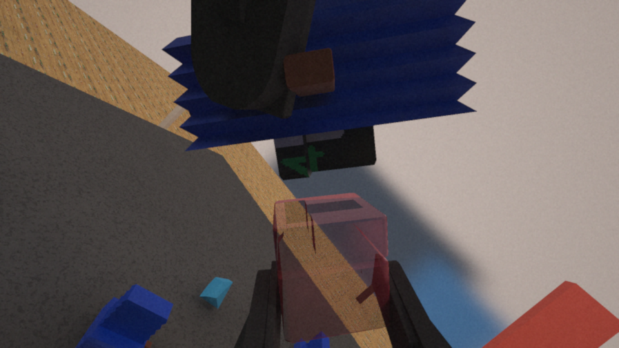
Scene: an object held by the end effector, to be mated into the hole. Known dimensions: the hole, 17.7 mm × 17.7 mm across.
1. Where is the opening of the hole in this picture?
(322, 207)
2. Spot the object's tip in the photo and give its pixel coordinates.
(330, 167)
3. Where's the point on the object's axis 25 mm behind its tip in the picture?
(314, 33)
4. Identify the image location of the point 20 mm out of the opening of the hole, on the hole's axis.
(316, 122)
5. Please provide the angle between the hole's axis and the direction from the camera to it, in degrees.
73.7°
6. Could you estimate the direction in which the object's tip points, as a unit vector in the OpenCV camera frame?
[0.14, 0.97, 0.18]
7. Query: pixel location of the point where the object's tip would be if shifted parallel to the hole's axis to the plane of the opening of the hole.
(334, 217)
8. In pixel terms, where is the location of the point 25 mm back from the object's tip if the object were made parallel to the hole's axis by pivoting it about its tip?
(321, 34)
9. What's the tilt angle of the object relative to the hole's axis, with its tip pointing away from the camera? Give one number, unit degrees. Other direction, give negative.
1.9
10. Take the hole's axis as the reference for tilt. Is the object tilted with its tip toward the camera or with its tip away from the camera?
It's tilted 1.9° with its tip away from the camera.
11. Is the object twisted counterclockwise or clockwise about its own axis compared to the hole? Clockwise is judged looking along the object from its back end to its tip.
clockwise
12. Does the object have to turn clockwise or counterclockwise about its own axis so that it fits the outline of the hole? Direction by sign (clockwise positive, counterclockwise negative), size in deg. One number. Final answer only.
-12.8
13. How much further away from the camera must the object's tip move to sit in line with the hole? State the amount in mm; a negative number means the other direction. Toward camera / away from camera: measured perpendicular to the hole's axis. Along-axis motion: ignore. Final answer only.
8.1
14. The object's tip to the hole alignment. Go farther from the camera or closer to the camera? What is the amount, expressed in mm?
farther, 8.1 mm
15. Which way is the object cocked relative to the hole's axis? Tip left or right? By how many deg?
right, 3.2°
